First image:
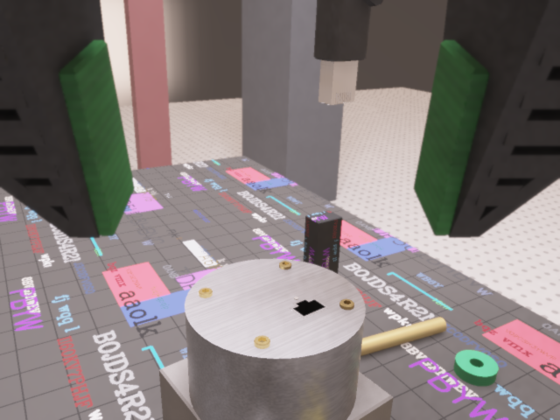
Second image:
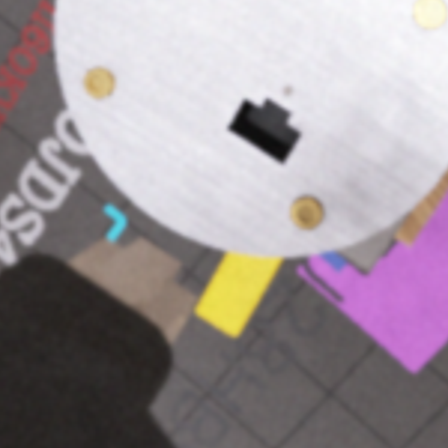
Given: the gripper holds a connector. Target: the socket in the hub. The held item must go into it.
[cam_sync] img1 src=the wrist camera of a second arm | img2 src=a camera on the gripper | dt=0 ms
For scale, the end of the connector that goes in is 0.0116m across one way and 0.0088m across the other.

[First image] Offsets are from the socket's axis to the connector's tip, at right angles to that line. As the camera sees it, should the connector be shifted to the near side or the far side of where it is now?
the near side
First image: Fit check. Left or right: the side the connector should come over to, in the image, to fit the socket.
Left
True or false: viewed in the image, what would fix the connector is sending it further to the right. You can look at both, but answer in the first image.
False
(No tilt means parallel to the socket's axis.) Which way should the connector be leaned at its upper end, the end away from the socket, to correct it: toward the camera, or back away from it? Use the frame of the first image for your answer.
Back away from it
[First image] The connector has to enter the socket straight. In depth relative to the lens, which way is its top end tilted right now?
Toward the lens
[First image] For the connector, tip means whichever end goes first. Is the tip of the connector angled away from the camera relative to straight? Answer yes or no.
yes
